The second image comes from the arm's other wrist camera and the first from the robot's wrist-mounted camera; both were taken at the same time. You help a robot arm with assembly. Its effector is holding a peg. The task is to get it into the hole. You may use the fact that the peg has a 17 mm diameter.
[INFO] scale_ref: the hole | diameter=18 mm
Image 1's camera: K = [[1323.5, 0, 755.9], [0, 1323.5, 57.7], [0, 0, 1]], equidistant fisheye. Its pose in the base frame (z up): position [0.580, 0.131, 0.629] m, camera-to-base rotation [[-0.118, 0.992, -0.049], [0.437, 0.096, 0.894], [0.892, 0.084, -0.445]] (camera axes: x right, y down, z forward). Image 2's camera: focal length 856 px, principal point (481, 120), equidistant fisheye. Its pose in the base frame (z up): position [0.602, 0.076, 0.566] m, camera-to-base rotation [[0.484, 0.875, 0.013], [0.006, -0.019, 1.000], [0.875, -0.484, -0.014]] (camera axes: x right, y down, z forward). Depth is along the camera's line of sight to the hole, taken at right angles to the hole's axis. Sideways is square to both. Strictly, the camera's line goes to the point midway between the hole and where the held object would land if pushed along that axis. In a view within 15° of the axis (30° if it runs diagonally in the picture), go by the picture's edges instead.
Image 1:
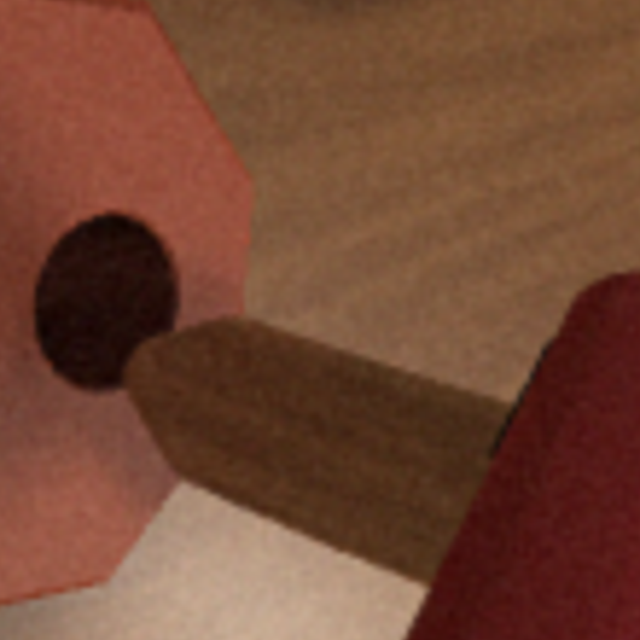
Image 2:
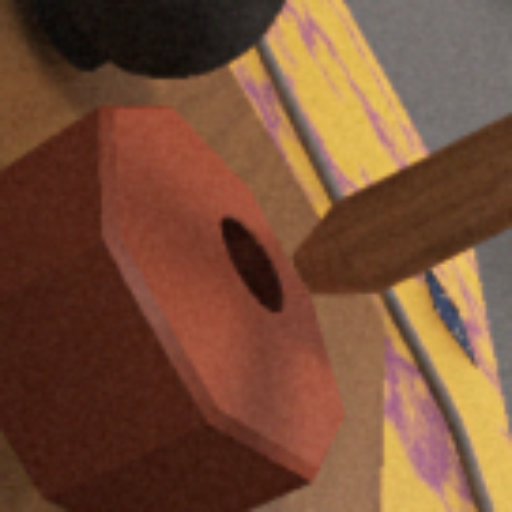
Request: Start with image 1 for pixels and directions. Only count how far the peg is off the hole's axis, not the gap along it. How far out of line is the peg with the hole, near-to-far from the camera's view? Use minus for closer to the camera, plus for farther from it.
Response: +3.4 mm
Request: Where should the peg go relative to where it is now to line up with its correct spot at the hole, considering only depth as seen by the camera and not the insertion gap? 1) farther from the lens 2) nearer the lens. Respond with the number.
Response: 2
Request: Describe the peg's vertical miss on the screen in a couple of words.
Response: Too far down
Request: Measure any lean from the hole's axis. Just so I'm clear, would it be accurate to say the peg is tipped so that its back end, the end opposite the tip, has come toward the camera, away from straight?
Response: No
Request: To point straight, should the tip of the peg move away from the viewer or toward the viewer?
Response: away
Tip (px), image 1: (153, 373)
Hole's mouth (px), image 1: (109, 302)
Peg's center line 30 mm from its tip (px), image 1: (383, 464)
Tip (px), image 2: (303, 274)
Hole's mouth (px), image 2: (253, 261)
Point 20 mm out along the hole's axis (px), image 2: (355, 205)
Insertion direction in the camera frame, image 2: [-0.88, 0.48, 0.01]
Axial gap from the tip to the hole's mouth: 0.0061 m
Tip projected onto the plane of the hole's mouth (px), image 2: (273, 290)
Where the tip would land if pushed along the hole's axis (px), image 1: (117, 358)
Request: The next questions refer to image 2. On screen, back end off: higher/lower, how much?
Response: Lower, 2°
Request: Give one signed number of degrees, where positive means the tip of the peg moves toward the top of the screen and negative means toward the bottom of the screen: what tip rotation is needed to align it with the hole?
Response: -2
